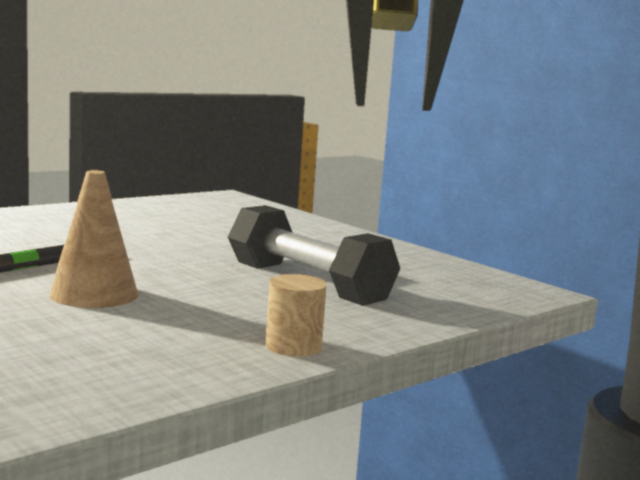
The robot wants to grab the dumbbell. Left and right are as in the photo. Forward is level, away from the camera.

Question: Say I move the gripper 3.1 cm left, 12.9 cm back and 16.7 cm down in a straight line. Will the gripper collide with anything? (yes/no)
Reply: yes
